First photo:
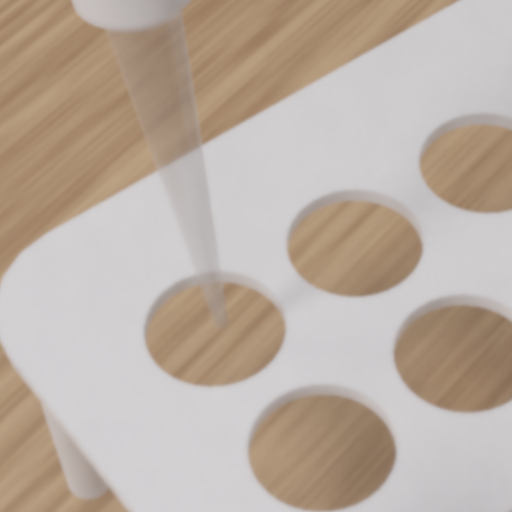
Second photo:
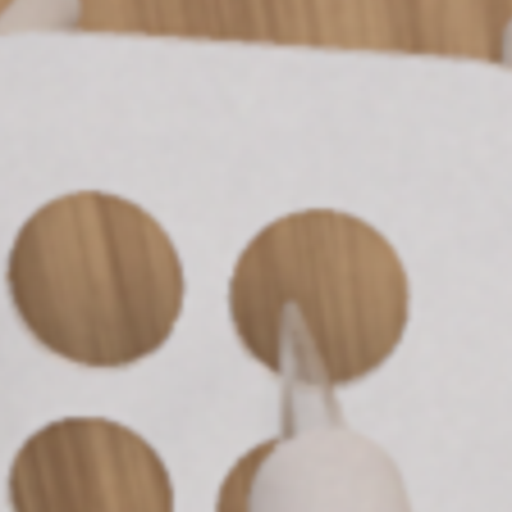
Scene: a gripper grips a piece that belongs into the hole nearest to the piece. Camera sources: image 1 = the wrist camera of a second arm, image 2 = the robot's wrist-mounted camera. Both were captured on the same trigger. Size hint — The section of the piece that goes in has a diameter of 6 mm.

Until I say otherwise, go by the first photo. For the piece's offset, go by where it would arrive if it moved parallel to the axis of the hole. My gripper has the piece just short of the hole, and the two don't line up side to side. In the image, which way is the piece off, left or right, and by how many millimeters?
Right, 1 mm
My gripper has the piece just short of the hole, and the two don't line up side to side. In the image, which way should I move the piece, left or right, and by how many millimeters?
Left, 1 mm
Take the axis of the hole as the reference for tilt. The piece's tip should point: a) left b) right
a
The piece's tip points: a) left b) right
b
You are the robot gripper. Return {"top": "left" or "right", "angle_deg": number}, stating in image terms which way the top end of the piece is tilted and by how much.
{"top": "left", "angle_deg": 4.6}
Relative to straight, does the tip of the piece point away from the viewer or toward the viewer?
toward
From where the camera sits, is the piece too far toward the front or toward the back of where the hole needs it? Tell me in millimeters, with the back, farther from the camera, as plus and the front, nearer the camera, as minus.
-2 mm
